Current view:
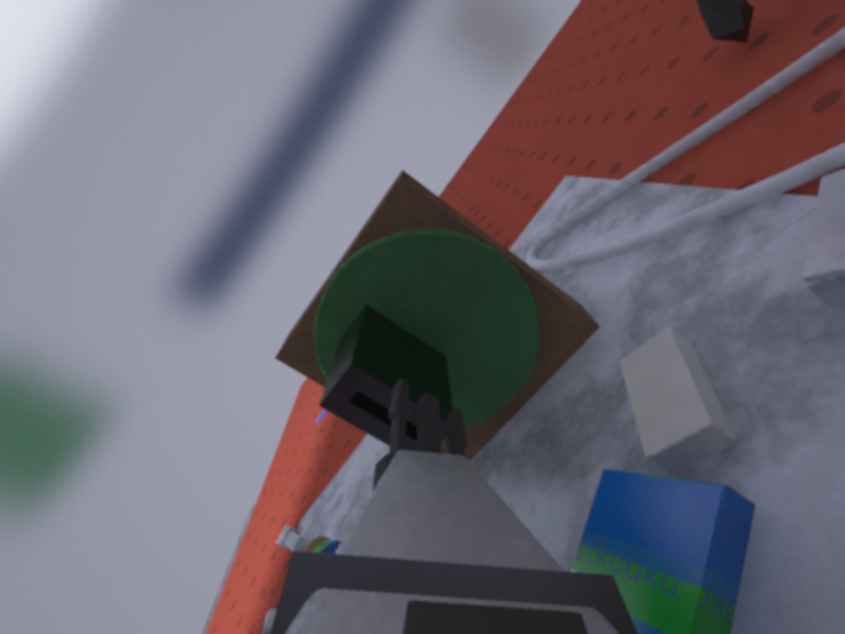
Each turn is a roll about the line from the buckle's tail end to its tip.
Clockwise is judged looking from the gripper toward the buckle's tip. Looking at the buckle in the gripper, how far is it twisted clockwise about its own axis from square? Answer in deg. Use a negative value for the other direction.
29
